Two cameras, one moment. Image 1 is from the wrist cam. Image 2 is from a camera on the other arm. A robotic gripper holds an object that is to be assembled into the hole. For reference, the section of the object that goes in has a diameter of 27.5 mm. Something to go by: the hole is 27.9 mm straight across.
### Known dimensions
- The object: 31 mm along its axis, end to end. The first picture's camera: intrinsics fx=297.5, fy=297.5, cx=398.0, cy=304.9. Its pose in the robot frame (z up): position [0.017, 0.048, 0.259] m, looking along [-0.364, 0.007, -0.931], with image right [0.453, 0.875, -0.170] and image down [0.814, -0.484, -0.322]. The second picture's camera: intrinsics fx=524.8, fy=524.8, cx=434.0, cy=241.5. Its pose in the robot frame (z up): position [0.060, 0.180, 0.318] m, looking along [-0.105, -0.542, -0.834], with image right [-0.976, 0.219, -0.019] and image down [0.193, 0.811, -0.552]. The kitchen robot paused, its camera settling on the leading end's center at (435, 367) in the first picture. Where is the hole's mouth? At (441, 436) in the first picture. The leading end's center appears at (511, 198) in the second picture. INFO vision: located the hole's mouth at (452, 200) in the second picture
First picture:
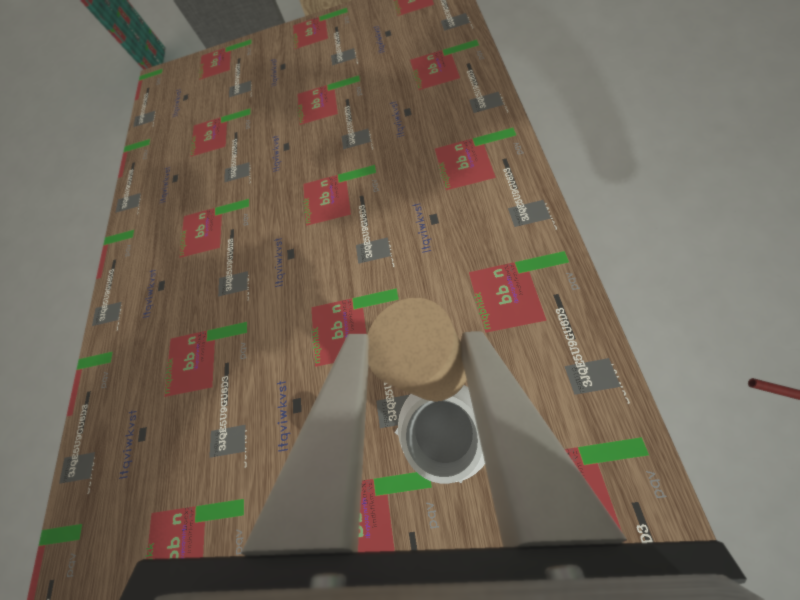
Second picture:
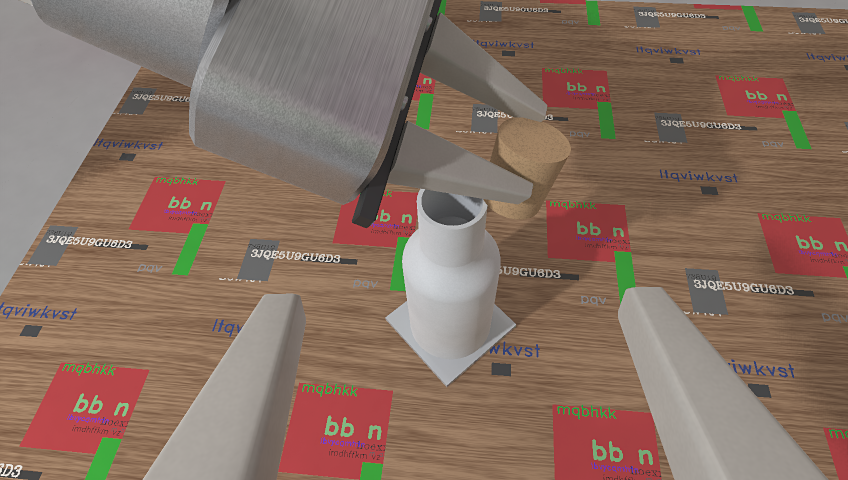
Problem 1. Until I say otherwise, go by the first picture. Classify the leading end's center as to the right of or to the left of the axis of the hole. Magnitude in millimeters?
0.6 mm left
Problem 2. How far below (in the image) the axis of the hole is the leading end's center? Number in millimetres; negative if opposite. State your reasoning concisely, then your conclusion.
Leading end at (435, 367), hole at (441, 436)
Gap along the axis ≈ 8.5 mm
Pushed straight in, it lands at (436, 370)
Its miss has a component of 66.8 px toward the top of the picture
Scale that way ≈ 2.59 px/mm
Offset = 66.8 / 2.59 = 25.8 mm
Final answer: -25.8
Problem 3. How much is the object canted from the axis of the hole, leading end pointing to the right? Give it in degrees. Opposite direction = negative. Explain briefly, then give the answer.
Leading end at (435, 367)
30 mm back along its center line: (408, 340)
If it were straight, that would be at (430, 354)
The difference has a component of 22.0 px to the left
At about 3.26 px/mm, that's 22.0 / 3.26 = 6.7 mm
Its back end leans asin(6.7 / 30) = 13° that way, so its leading end points to the right
Final answer: 13
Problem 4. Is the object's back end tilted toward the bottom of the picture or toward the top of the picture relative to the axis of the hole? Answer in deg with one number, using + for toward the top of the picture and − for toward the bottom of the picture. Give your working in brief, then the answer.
Leading end at (435, 367)
30 mm back along its center line: (408, 340)
If it were straight, that would be at (430, 354)
The difference has a component of 15.4 px toward the top of the picture
At about 3.25 px/mm, that's 15.4 / 3.25 = 4.7 mm
Its back end leans asin(4.7 / 30) = 9° that way, so its leading end points toward the bottom of the picture
Final answer: 9
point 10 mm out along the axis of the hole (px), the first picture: (440, 439)
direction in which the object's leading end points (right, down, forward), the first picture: [0.38, 0.45, 0.81]
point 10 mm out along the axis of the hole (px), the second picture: (452, 186)
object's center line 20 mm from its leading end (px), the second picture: (525, 161)
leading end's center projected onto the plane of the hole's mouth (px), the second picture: (509, 210)
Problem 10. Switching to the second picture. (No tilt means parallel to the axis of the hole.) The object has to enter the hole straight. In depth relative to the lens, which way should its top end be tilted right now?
Toward the lens
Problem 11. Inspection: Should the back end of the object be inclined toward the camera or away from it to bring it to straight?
The back end should be inclined 12° toward the camera.
